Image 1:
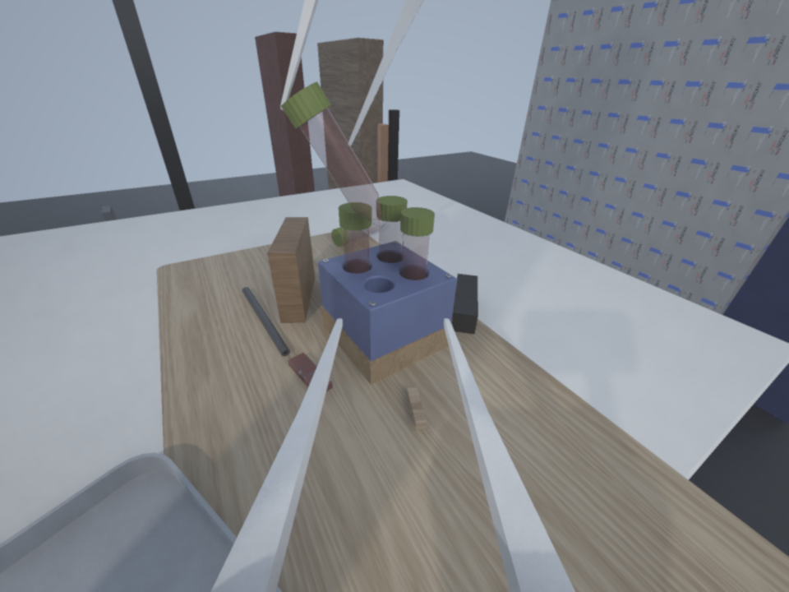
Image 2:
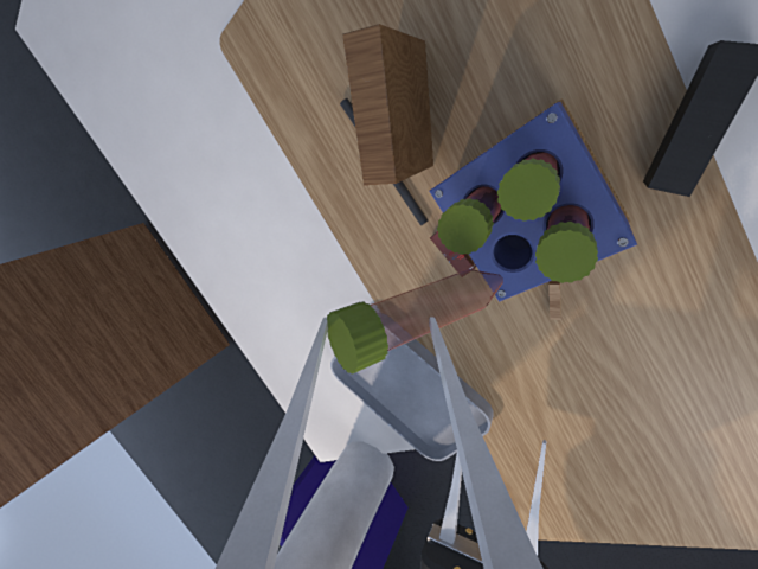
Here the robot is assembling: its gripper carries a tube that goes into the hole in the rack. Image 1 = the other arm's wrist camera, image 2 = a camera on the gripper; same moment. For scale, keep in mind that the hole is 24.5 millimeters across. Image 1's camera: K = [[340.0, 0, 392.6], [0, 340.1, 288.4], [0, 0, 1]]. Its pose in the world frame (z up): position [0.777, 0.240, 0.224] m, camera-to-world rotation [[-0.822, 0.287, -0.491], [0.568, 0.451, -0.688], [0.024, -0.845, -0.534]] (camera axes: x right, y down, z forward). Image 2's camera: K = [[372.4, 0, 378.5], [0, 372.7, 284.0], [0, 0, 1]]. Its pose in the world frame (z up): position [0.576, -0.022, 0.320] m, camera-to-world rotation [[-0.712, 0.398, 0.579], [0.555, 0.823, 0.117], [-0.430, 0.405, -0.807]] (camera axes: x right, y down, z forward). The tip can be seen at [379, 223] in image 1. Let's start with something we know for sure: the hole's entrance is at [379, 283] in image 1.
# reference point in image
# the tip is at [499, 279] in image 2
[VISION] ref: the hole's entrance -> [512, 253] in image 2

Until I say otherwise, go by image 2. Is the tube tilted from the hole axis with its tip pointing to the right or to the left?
Right
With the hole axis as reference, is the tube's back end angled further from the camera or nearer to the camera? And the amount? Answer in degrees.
9.1 degrees further
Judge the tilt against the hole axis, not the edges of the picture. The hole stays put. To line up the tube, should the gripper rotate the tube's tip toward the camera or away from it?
Rotate the tip 9.1° away from the camera.
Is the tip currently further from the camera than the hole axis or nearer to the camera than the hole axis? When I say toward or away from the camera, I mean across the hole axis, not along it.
Nearer
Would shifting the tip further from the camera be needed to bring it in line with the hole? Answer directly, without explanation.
Yes
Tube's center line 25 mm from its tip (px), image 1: [361, 195]
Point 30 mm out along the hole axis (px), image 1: [379, 251]
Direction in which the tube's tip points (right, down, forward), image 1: [0.49, 0.74, 0.47]
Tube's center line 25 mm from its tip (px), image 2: [466, 292]
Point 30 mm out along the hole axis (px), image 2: [504, 270]
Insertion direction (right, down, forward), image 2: [0.43, -0.40, 0.81]
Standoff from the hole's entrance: 51.1 mm
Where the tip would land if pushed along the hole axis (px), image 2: [512, 248]
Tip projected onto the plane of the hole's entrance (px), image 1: [379, 281]
